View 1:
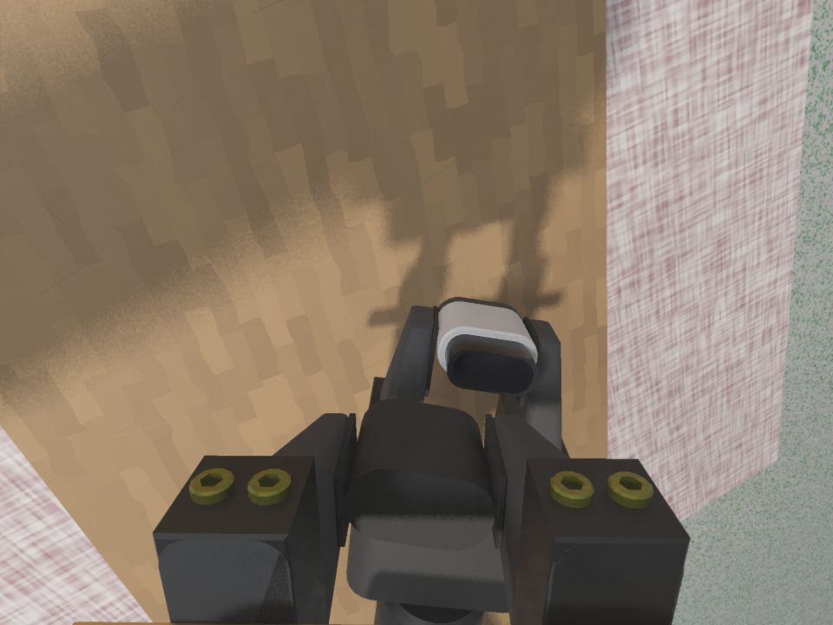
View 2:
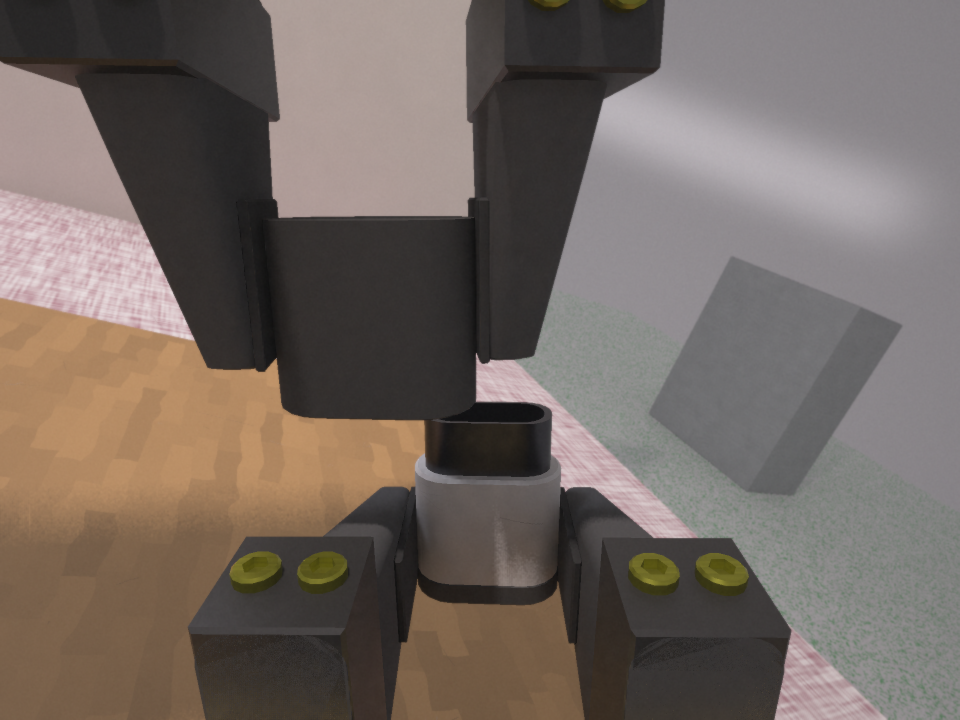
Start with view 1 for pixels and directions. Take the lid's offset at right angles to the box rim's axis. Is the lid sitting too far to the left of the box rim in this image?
Yes
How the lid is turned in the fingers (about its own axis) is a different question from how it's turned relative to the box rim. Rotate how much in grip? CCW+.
+11°
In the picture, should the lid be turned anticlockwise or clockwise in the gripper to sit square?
anticlockwise
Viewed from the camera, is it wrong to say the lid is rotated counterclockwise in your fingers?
Yes
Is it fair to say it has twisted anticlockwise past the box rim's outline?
No
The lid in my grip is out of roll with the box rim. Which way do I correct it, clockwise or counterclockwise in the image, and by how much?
Counterclockwise, by 2°.
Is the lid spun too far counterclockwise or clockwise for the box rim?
Clockwise
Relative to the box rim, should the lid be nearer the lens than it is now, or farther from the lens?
Nearer
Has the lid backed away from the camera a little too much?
Yes
